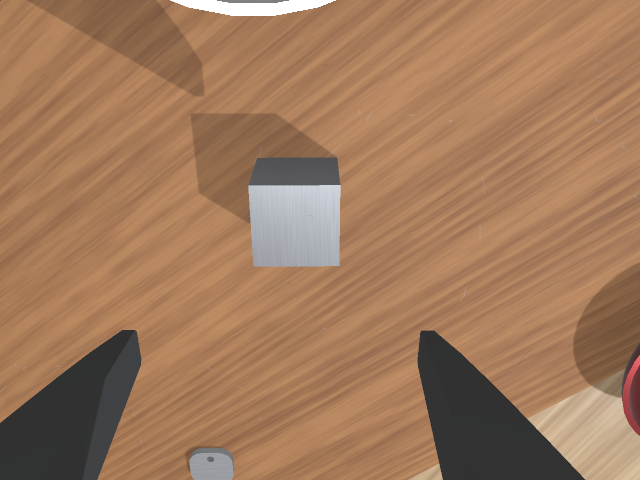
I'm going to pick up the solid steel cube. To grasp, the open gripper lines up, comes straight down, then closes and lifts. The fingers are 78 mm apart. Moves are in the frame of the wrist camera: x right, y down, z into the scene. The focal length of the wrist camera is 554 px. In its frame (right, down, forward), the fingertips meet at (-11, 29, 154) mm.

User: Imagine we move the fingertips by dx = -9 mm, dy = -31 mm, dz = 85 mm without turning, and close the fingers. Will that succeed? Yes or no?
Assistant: Yes

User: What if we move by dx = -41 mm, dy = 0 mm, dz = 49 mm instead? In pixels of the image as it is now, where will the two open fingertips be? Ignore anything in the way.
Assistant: (69, 320) and (282, 320)

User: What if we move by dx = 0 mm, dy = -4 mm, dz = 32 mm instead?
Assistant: (170, 313) and (401, 314)
